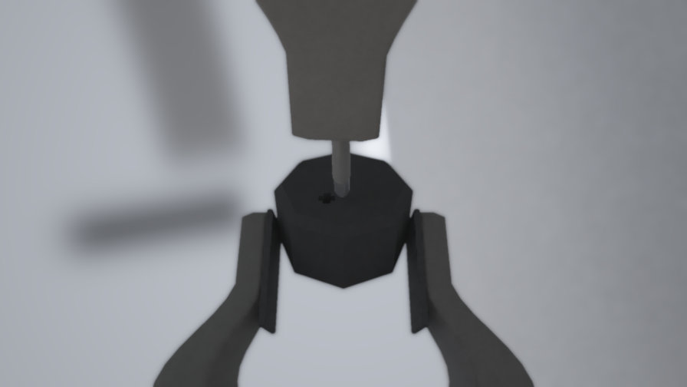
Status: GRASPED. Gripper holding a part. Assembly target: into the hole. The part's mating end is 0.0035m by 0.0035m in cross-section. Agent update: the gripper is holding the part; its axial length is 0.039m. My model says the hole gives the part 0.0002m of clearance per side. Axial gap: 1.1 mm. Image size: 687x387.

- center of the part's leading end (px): (342, 195)
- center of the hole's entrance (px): (326, 198)
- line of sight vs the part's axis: 58°
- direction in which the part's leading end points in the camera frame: [0.02, 0.85, 0.53]
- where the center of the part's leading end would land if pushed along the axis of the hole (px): (342, 198)
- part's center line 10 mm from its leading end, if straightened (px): (342, 159)

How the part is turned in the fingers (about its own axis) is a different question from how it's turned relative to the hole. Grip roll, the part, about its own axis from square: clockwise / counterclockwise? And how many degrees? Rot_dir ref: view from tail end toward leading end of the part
0°

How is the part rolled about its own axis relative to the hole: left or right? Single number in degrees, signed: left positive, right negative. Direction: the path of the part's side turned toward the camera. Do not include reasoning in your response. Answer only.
2

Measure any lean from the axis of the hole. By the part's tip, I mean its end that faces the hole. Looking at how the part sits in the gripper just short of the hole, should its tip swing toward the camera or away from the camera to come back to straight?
Its tip should swing 6° away from the camera.

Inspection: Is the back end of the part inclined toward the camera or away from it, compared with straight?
The back end is inclined 6° away from the camera.
